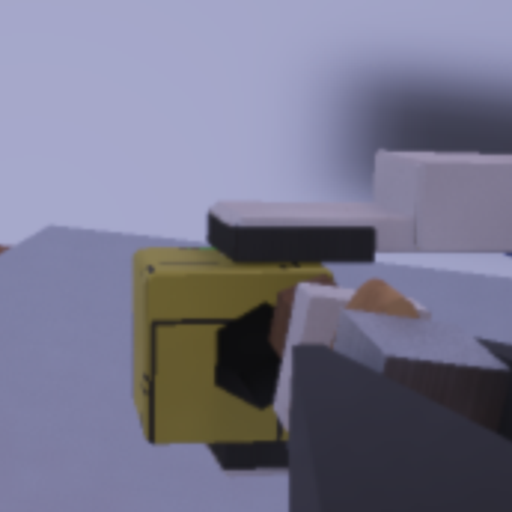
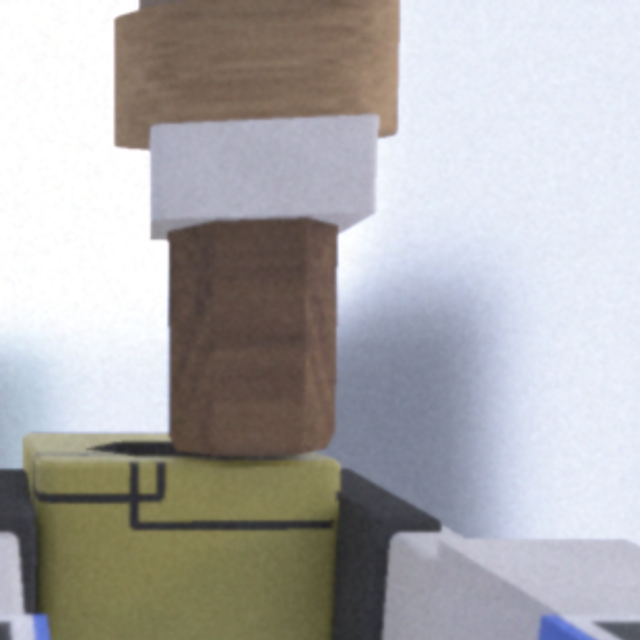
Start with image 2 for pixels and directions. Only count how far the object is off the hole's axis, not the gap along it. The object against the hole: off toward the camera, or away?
toward the camera
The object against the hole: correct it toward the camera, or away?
away
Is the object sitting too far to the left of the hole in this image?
No
